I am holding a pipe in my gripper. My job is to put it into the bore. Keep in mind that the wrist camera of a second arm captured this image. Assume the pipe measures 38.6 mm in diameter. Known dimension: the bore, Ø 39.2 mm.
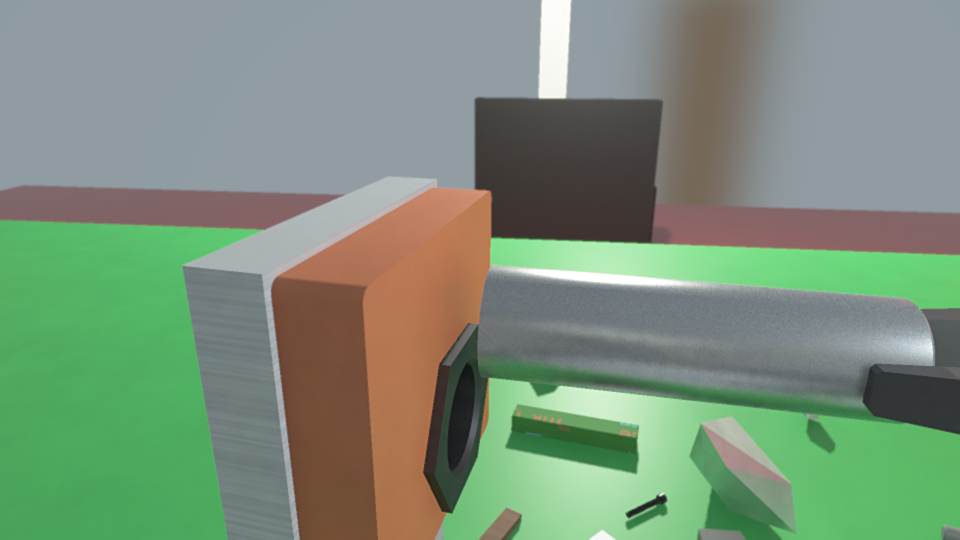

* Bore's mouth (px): (465, 416)
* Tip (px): (488, 320)
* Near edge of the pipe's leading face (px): (479, 314)
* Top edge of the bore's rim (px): (472, 363)
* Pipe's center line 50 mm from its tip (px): (637, 335)
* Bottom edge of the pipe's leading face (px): (482, 377)
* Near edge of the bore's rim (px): (451, 418)
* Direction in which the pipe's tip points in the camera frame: [-0.98, -0.08, 0.17]
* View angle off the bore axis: 76°
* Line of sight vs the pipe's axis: 81°
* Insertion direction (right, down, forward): [-0.96, -0.09, 0.25]
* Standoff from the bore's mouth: 8.1 mm
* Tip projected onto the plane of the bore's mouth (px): (465, 318)
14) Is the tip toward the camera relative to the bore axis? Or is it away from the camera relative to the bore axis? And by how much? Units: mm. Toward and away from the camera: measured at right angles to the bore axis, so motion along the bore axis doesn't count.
Toward, 18.6 mm
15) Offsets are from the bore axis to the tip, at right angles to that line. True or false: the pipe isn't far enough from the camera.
True
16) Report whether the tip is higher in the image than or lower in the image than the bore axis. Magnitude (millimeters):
Higher, 34.4 mm
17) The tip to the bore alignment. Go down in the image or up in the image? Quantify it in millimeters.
Down, 34.4 mm
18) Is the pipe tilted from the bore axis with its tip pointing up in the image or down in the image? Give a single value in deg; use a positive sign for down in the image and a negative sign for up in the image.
1
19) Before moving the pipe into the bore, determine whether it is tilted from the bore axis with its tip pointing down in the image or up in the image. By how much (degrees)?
Down, 1°
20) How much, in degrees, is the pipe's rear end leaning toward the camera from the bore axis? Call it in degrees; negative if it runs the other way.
-4
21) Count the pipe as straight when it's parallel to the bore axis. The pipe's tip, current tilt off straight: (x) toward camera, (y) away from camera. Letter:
x
